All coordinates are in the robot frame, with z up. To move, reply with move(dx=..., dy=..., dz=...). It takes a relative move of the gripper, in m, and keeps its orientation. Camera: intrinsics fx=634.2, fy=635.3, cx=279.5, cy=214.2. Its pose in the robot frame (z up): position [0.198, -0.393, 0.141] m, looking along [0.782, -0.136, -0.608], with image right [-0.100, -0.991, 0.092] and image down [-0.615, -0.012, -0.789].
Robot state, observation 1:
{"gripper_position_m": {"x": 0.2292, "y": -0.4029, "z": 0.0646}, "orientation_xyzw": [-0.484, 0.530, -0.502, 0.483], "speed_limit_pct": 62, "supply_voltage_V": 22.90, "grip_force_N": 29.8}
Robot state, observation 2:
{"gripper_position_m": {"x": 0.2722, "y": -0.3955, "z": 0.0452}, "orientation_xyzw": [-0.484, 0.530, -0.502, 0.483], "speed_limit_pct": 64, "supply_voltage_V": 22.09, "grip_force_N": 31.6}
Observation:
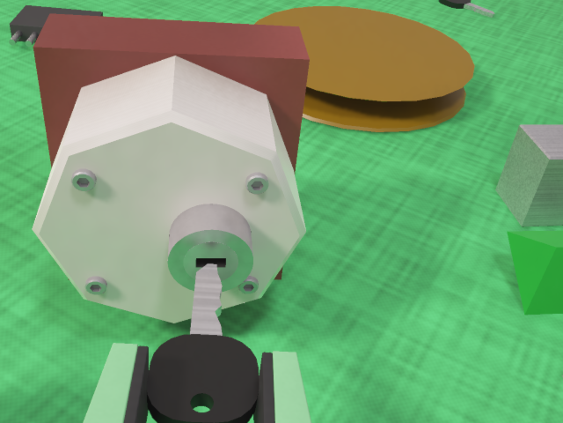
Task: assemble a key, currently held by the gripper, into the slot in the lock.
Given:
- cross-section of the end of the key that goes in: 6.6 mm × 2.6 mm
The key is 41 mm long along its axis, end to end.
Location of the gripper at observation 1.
{"x": 0.2292, "y": -0.4029, "z": 0.0646}
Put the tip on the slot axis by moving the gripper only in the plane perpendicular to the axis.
move(dx=0.0000, dy=0.0001, dz=-0.0023)
